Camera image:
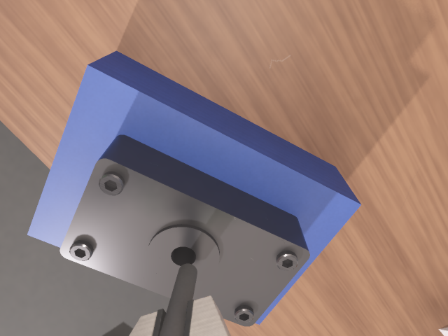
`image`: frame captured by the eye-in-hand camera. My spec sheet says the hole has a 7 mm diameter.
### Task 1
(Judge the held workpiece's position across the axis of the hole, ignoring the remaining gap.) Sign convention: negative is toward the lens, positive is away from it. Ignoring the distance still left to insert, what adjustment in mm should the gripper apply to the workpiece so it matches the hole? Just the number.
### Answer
-3
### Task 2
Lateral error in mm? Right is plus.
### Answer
2 mm
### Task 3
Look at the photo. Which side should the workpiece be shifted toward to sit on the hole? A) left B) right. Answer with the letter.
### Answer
A
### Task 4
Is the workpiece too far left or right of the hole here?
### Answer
right
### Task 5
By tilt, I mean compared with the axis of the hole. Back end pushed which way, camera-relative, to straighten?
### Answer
Away from the camera.
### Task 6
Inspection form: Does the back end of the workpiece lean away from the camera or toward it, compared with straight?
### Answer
The back end leans 14.9° toward the camera.
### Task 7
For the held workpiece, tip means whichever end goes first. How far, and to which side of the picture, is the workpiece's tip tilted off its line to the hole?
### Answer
3.3° to the right
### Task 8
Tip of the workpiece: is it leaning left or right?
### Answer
Right.
